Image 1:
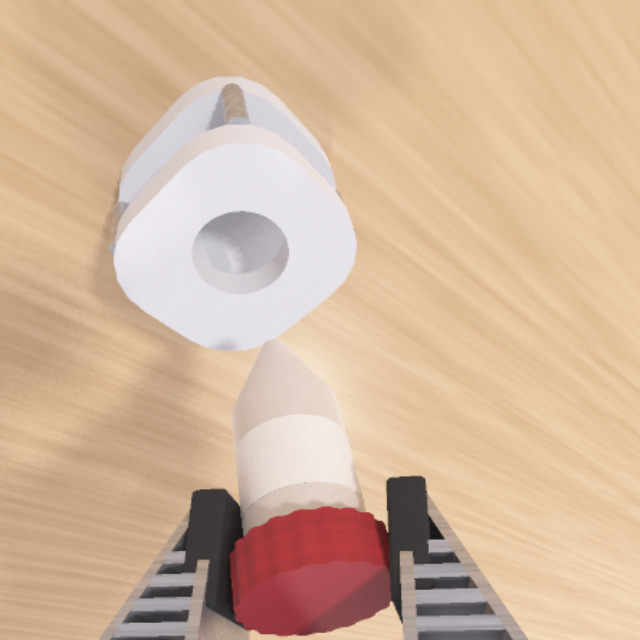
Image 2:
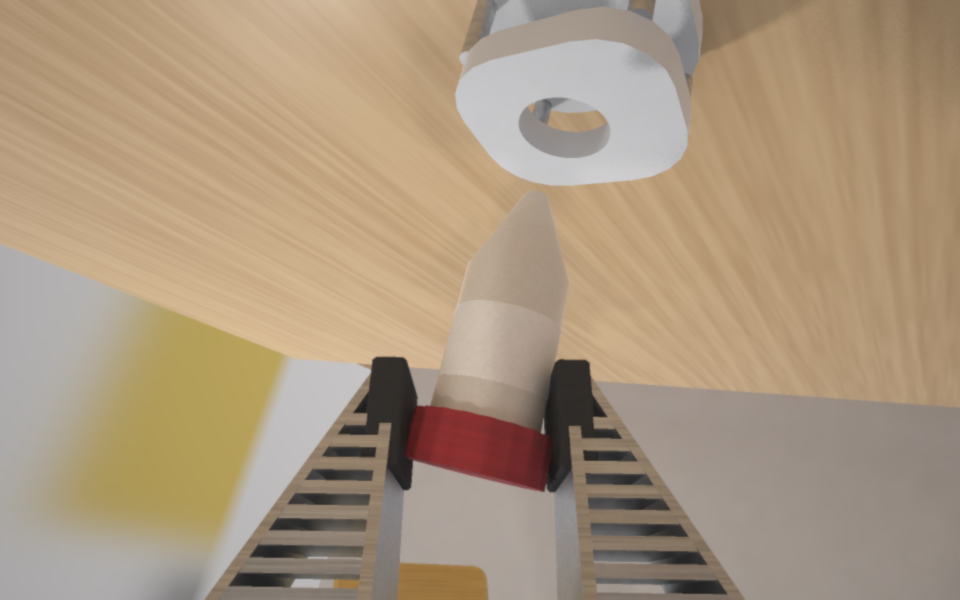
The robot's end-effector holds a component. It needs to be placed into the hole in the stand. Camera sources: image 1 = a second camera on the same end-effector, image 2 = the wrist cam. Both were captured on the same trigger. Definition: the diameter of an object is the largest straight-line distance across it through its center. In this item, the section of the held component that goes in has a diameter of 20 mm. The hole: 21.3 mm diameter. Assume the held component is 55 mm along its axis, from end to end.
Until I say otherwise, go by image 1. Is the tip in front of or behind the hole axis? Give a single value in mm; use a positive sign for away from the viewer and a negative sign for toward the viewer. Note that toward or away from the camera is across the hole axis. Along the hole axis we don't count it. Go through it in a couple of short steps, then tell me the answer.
Image 1: tip at (273, 348), hole at (241, 255)
Image 2: tip at (536, 197), hole at (563, 130)
Let g be the gap along the axis, d the offset away from image 1's camera, and s the offset to the right in image 1
s ≈ 3.5 mm
In image 1 it looks 19.0 mm out along the axis: 0.56 g + 0.83 d - 0.02 s = 19.0
In image 2 it looks 13.8 mm out along the axis: 0.79 g - 0.6 d - 0.09 s = 13.8
Solving: g = 23.4 mm, d = 7.2 mm
Answer: 7.2
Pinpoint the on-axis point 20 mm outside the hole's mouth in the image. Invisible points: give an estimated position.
(250, 313)
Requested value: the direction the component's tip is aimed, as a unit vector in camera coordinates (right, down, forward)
[-0.17, -0.75, 0.64]
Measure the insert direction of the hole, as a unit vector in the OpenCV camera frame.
[-0.17, -0.75, 0.64]
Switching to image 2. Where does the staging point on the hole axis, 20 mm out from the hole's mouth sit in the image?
(546, 205)
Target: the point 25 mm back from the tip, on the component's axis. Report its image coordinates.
(510, 311)
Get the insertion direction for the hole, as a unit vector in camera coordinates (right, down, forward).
[0.23, -0.92, 0.32]
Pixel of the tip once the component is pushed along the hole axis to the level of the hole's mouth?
(557, 105)
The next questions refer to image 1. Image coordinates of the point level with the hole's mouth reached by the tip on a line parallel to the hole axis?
(261, 279)
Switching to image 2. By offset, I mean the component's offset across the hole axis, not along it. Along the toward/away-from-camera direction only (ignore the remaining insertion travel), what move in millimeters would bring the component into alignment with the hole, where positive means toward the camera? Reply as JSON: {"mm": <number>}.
{"mm": -7.7}
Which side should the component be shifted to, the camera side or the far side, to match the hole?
The far side, 7.7 mm.
